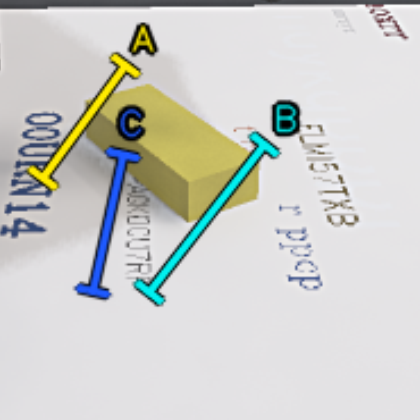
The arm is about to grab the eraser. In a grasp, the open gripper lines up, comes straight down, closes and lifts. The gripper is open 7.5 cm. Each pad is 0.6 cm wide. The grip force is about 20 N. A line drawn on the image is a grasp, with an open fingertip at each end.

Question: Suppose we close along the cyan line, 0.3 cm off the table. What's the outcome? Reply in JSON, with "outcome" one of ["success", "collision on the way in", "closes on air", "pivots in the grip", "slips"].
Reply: {"outcome": "slips"}
